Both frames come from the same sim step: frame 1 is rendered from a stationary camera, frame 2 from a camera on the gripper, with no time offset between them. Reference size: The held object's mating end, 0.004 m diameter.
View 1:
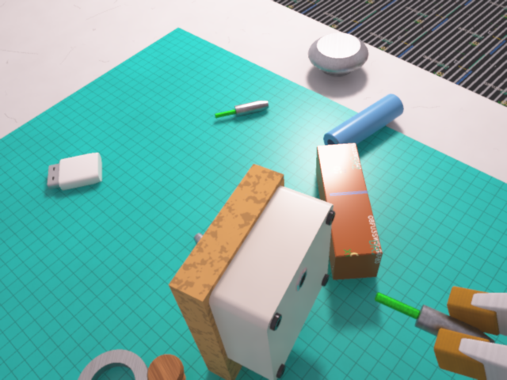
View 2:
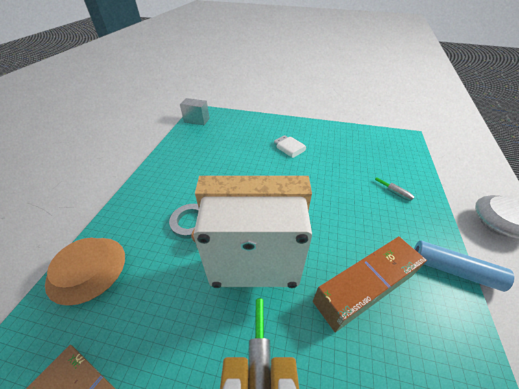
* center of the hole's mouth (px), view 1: [302, 279]
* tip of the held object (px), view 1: [375, 295]
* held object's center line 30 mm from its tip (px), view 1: [449, 329]
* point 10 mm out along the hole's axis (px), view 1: [324, 289]
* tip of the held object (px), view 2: [259, 299]
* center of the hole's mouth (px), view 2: [248, 246]
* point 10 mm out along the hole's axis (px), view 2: [248, 262]
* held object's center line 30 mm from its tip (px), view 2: [259, 373]
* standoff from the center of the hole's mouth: 29.8 mm
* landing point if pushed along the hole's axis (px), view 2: [259, 246]
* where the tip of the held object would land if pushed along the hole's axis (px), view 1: [308, 267]
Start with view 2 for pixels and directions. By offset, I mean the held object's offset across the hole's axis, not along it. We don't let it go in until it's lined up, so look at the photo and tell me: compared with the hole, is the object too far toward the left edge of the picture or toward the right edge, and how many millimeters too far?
Toward the right edge, 6.3 mm
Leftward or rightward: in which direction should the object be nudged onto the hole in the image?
Leftward
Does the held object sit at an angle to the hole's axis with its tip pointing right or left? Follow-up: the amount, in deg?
0°
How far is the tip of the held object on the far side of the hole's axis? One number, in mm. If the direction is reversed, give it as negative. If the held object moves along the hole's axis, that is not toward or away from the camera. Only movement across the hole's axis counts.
-0.2
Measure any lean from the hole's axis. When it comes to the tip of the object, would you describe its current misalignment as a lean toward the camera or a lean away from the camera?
Toward
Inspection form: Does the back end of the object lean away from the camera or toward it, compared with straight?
The back end leans 3° away from the camera.
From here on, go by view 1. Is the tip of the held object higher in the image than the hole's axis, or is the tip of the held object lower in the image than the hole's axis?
higher
